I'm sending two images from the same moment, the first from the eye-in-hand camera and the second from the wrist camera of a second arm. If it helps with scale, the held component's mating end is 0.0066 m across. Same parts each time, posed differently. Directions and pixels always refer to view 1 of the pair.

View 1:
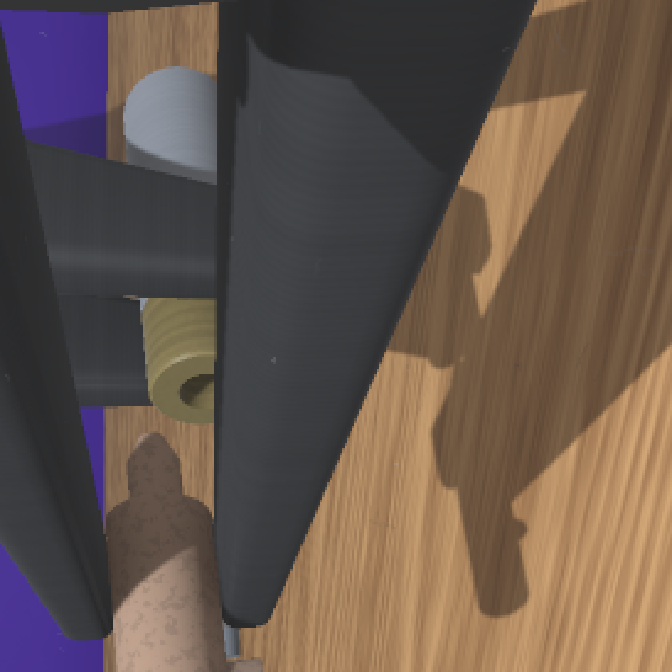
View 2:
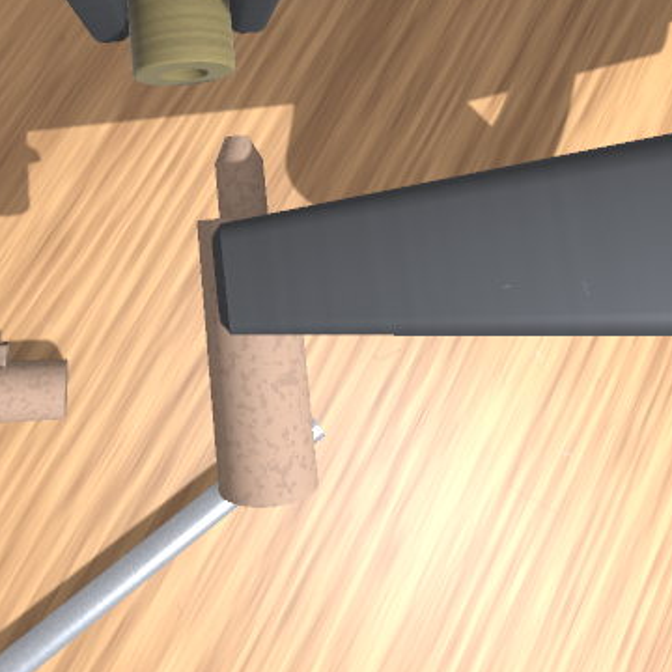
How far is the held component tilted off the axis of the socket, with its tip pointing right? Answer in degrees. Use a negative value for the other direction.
0
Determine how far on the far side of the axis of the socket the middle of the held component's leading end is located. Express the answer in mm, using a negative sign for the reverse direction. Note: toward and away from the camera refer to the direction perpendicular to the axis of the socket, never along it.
-7.5
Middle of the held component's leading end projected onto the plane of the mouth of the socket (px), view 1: (144, 359)

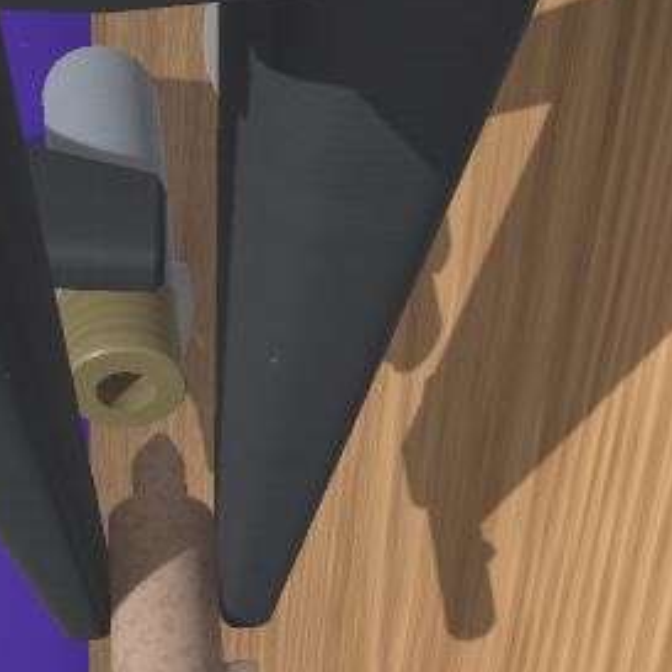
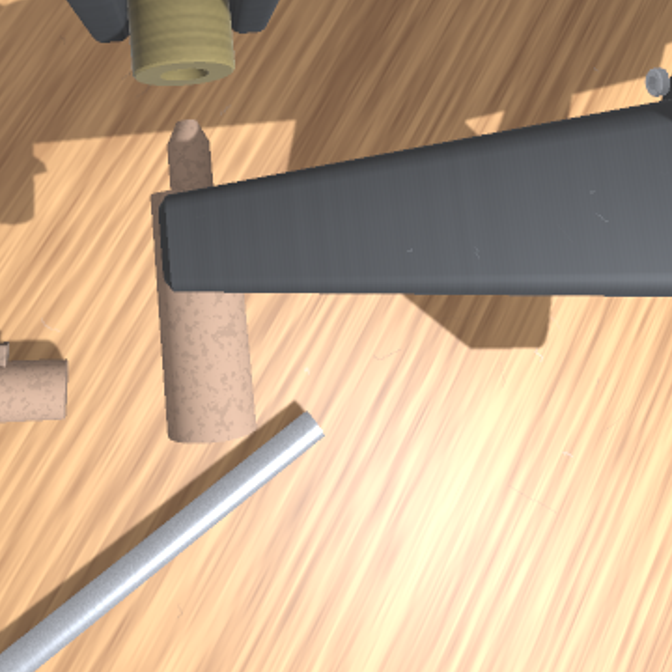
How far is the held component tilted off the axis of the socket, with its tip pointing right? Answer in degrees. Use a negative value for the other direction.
2
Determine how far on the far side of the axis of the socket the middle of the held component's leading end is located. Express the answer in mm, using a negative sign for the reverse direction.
0.6
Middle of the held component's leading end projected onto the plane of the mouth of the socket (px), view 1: (152, 393)

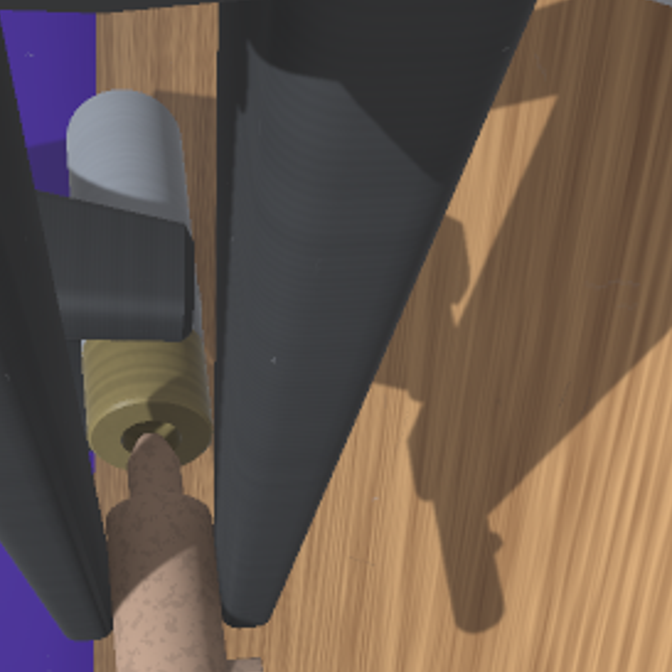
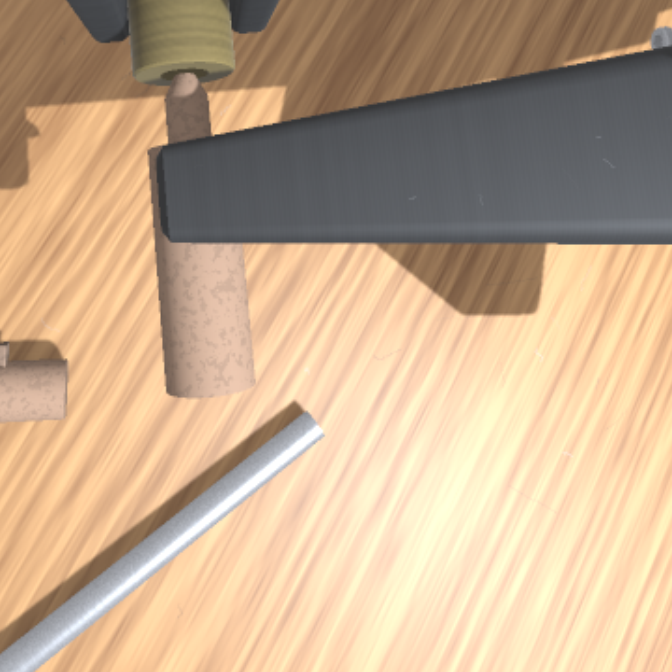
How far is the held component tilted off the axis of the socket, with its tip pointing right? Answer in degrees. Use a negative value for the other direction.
0
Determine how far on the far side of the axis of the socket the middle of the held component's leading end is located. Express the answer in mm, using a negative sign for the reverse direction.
0.0
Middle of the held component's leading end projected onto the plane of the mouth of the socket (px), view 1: (151, 439)

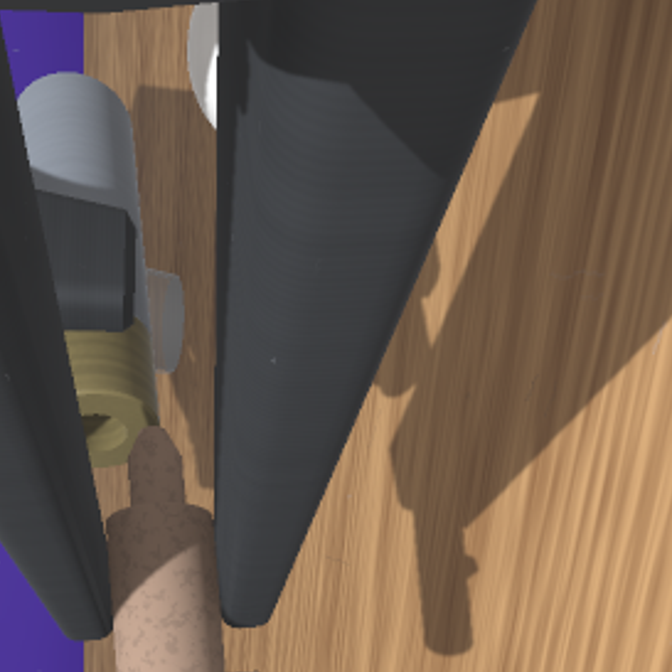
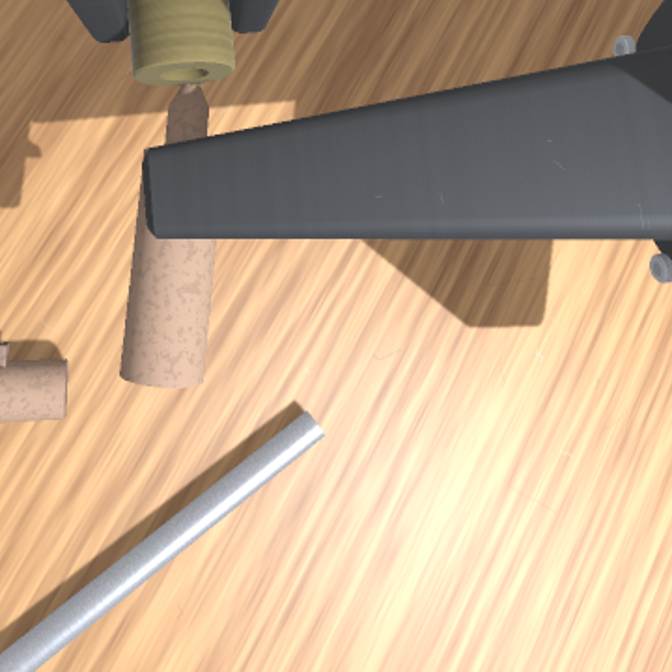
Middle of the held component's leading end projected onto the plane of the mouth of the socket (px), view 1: (152, 428)
